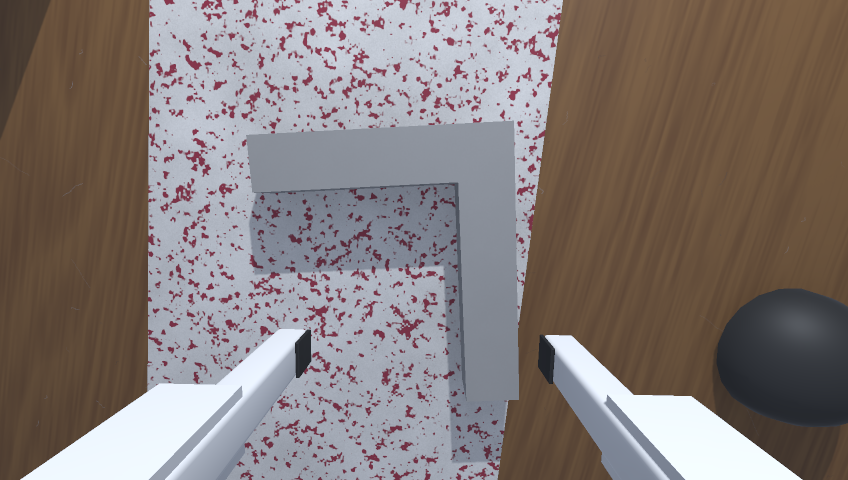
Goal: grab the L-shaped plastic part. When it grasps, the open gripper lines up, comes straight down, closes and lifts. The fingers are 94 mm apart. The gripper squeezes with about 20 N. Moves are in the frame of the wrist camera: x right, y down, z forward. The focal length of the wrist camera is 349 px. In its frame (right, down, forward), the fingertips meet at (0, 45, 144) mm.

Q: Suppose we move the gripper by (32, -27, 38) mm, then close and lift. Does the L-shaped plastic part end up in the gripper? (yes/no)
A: yes
